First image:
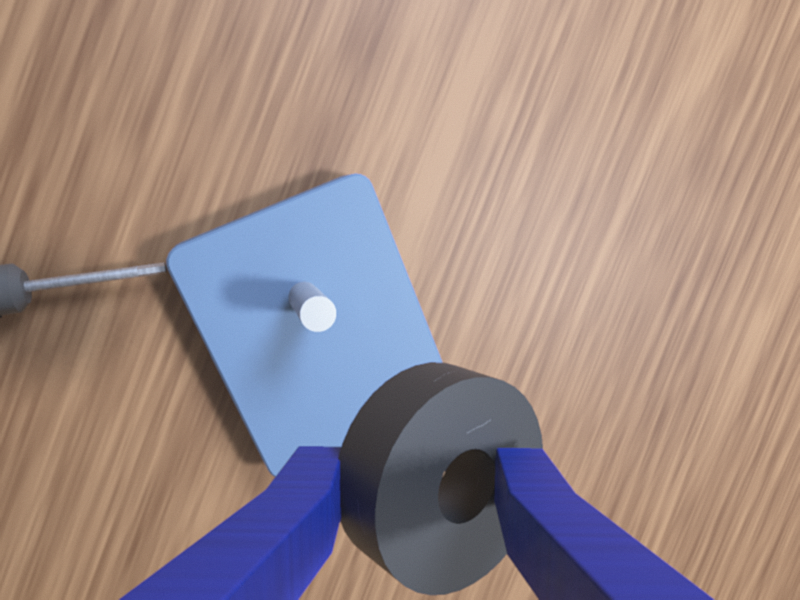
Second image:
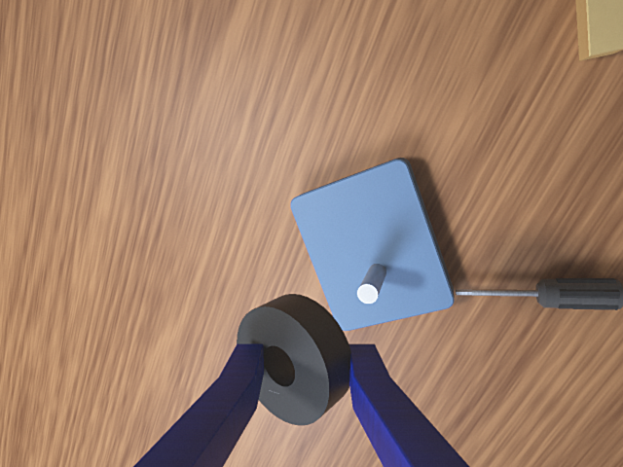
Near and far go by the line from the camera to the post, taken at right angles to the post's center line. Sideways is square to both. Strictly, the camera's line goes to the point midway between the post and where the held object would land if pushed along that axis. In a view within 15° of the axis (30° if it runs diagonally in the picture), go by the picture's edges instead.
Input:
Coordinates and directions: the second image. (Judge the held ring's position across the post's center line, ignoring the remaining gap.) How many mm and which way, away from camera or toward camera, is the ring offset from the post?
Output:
10.9 mm toward the camera.
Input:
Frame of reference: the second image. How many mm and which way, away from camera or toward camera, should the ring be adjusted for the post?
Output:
10.9 mm away from the camera.
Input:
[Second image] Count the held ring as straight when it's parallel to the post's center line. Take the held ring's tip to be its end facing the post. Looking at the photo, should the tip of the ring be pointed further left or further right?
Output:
It should be pointed further left.
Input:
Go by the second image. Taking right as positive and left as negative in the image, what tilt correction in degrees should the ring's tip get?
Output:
-18.9°
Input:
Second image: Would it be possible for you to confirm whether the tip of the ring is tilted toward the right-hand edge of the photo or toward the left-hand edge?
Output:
It is tilted toward the right-hand edge.
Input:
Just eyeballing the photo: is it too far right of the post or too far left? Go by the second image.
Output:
It's too far left.
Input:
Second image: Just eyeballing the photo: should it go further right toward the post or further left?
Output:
It should go further right.
